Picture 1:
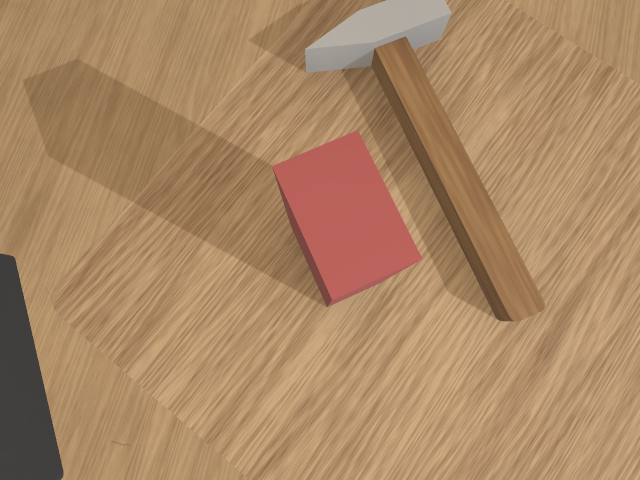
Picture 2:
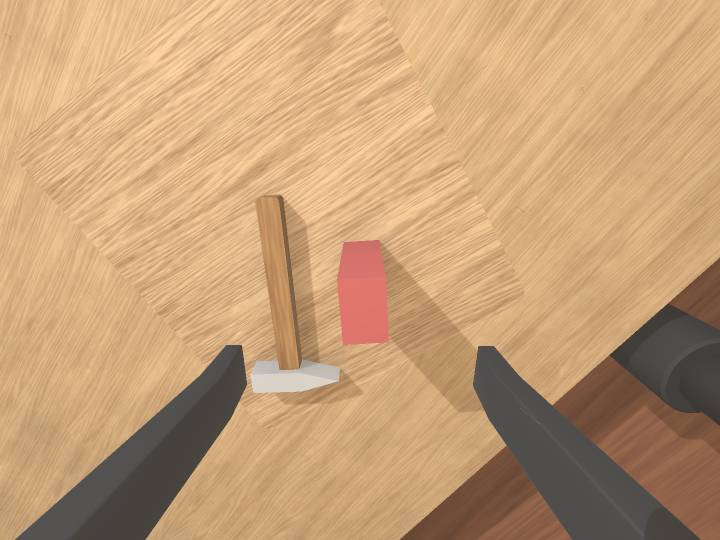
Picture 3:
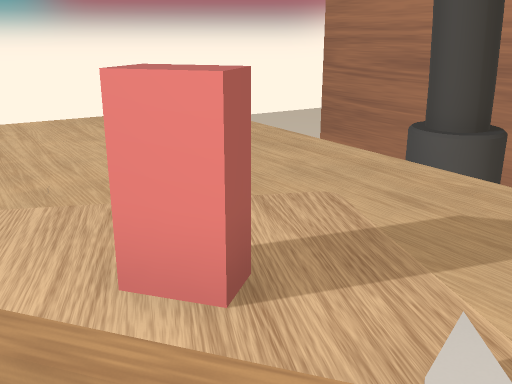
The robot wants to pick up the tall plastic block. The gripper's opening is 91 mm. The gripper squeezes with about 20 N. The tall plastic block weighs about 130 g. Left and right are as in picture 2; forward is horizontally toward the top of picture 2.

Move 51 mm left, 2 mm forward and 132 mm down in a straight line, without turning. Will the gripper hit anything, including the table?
Yes
